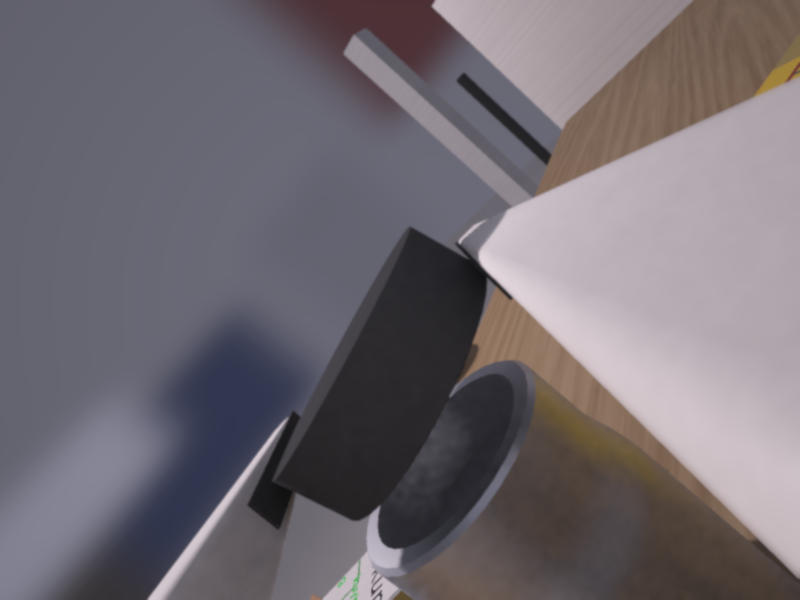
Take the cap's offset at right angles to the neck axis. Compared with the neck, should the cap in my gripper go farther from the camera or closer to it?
It should go closer to the camera.
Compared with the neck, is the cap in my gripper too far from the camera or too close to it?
It's too far from the camera.
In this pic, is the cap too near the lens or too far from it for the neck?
Too far
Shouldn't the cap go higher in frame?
No
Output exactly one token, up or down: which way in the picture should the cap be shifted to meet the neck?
down
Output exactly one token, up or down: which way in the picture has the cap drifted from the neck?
up
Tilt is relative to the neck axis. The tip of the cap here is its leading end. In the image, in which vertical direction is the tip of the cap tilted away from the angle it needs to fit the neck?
Up
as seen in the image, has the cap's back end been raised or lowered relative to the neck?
it's been lowered.
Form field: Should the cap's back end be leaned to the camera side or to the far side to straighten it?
The back end should be leaned 4° to the camera side.
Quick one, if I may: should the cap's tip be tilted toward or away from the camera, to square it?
Away
